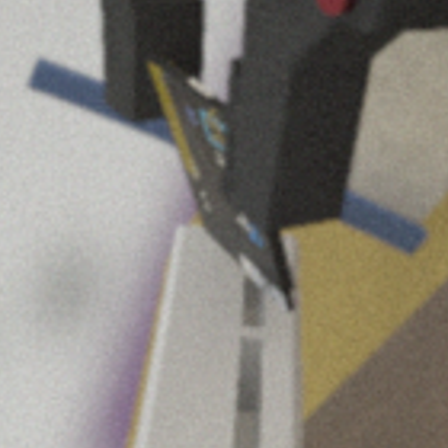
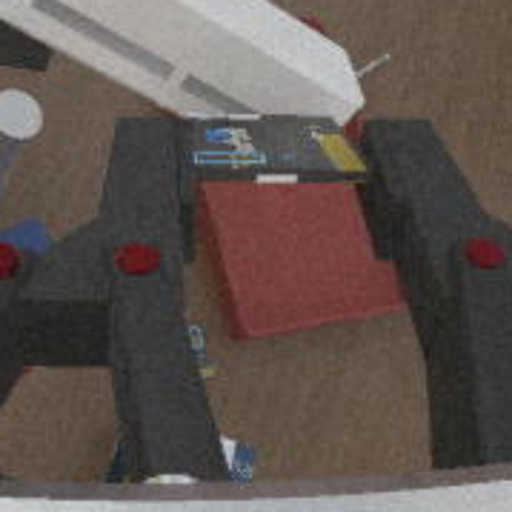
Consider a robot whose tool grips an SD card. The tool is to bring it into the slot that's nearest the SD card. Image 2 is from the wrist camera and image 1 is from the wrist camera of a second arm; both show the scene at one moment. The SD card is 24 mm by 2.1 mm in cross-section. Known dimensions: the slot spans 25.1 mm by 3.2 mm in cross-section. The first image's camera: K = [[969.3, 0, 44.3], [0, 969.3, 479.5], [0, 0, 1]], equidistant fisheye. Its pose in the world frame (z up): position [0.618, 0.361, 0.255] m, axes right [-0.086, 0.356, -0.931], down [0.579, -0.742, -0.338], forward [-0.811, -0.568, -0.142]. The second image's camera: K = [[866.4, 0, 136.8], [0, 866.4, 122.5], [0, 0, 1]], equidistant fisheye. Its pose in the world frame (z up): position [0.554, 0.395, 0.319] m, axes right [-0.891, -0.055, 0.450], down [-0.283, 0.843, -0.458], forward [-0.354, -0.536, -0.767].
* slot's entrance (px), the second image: (245, 115)
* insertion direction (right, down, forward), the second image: [0.00, -0.56, 0.83]
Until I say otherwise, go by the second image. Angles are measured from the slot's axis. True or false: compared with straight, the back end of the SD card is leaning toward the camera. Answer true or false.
true
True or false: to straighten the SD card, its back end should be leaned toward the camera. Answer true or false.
false
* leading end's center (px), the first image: (250, 267)
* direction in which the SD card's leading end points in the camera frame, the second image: [0.03, -0.23, 0.97]
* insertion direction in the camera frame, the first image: [0.03, 0.73, 0.68]
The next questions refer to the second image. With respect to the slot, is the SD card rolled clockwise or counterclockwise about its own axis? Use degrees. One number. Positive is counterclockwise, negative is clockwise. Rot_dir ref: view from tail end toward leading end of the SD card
32.4
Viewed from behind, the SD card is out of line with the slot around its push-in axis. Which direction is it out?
Counterclockwise
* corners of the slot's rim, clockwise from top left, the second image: (189, 73), (309, 141), (297, 154), (177, 87)
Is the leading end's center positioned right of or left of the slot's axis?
right
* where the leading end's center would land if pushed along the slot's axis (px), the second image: (258, 117)
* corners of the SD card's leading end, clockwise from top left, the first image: (204, 231), (215, 225), (300, 307), (288, 314)
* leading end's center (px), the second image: (259, 120)
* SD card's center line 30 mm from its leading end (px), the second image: (282, 170)
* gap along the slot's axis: 0.0008 m
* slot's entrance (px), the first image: (255, 280)
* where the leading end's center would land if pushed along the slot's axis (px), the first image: (249, 271)
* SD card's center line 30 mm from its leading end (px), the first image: (198, 99)
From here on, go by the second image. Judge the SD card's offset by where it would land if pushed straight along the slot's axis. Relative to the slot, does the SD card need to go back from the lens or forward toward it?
Forward toward the lens, 0.9 mm.
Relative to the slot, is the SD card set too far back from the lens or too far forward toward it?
Too far back from the lens, 0.9 mm.
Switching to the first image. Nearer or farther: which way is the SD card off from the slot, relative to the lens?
Farther
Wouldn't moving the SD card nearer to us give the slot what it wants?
Yes
